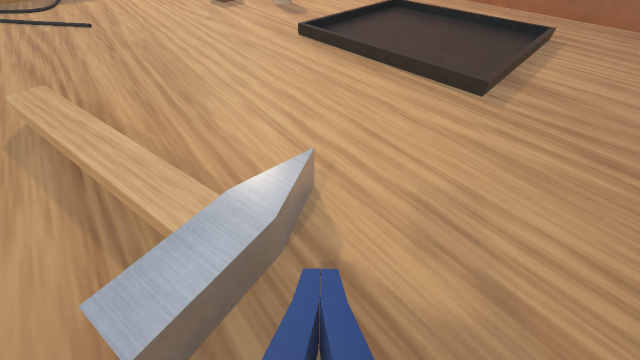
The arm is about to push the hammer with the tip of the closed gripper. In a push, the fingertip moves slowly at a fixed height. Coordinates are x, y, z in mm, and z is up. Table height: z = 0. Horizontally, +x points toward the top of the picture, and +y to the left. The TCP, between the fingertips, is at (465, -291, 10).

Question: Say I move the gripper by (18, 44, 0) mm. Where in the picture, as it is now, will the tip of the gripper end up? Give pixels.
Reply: (230, 252)

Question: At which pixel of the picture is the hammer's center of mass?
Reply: (207, 234)

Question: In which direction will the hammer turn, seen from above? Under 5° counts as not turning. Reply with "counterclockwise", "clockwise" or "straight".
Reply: straight
